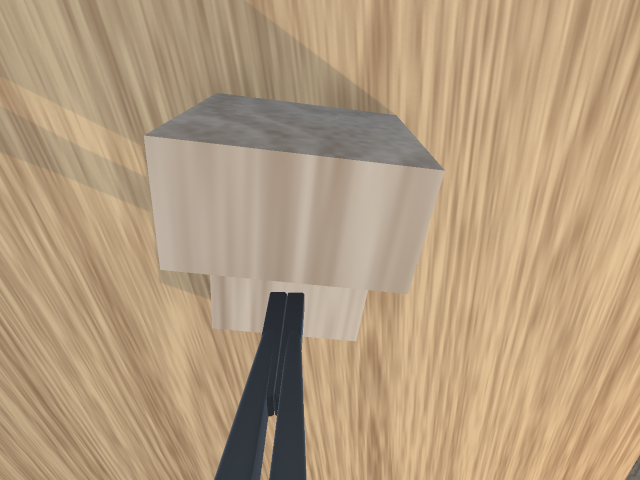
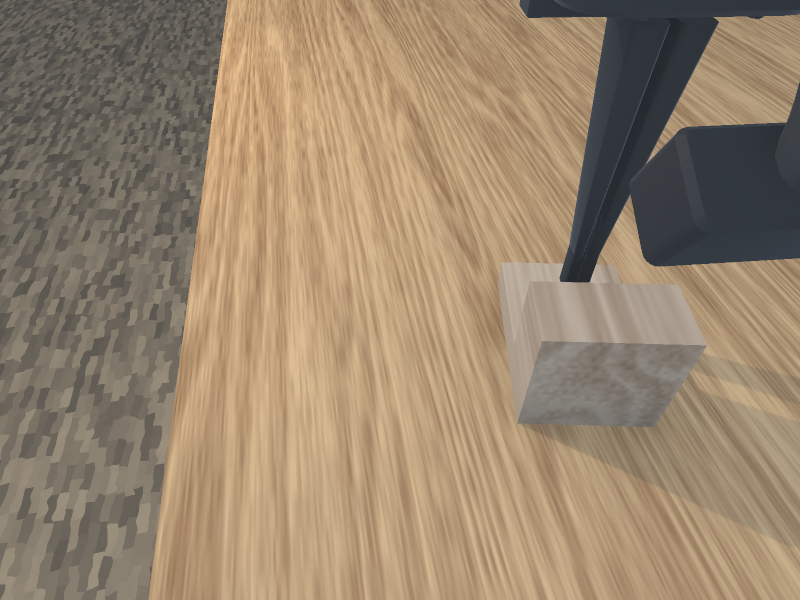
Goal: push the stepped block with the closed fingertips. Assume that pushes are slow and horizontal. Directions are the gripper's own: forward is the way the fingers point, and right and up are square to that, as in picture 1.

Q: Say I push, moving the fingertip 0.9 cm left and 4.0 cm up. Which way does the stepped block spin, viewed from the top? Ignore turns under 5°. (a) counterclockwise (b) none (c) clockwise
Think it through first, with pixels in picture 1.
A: The push goes from (287, 301) to (253, 193).
In picture 1, it goes mostly up.
The center of mass is at (295, 215). Projected to the push's height, it's at (294, 224).
The push's line passes left of the center of mass.
Pushing up, left of the center of mass, turns it clockwise.
Answer: c
